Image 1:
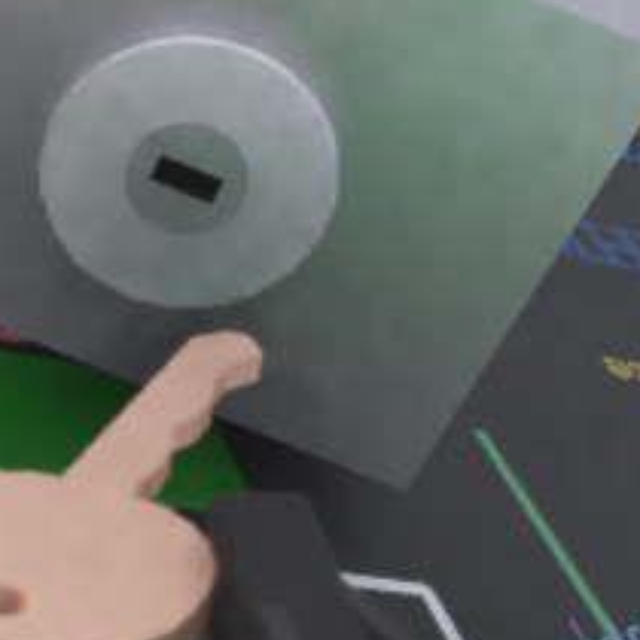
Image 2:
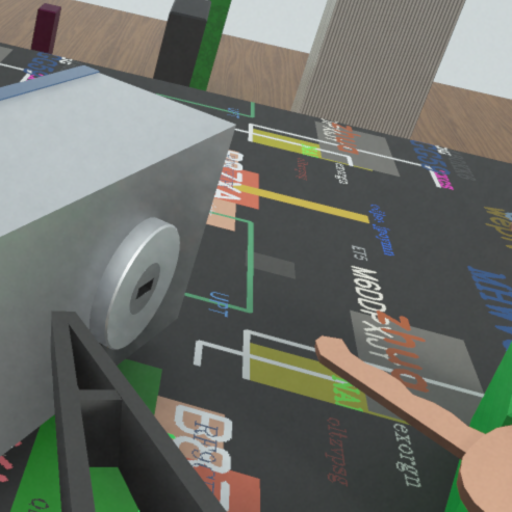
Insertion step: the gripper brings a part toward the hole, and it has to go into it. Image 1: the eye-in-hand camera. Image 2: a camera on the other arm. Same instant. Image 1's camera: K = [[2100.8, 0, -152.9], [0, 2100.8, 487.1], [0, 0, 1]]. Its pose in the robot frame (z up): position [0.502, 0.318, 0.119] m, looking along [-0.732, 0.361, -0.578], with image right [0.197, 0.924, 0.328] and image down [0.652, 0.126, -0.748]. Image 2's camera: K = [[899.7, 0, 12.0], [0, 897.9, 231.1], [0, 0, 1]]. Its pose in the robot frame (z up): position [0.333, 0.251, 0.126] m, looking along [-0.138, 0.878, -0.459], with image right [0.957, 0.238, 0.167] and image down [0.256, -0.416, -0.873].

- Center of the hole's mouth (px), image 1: x=186, y=179
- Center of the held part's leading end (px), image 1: x=236, y=346
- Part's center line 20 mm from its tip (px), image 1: x=157, y=436
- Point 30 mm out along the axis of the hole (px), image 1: x=169, y=327
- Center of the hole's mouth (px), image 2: x=144, y=288
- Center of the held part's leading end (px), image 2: x=318, y=342
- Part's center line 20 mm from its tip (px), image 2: x=407, y=401
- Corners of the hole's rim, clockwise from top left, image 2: x=138, y=288, x=154, y=277, x=150, y=289, x=135, y=300
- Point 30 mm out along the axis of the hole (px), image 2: x=275, y=353
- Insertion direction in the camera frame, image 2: [-0.79, -0.40, 0.47]
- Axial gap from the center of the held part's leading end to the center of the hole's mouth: 35.8 mm
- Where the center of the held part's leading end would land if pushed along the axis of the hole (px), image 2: x=159, y=266
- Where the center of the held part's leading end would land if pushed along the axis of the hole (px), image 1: x=247, y=165

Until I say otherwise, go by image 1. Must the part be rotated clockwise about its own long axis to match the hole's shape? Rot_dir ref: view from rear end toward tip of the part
Yes

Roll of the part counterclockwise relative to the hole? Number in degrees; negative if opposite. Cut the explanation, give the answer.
19

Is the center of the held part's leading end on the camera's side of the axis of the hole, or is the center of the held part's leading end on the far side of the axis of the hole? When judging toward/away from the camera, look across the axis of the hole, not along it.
Camera's side

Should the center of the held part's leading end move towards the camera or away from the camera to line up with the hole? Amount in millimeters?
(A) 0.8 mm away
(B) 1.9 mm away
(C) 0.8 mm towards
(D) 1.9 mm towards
B

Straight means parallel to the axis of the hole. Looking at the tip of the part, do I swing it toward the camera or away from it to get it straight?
Toward

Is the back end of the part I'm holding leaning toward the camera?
Yes.

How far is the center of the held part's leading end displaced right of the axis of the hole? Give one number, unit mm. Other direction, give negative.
5.8

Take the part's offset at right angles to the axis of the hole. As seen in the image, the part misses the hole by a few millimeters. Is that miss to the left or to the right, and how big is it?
To the right, 5.8 mm

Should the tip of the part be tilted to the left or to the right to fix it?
The tip should be tilted to the left.

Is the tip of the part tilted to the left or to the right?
The tip is tilted to the right.
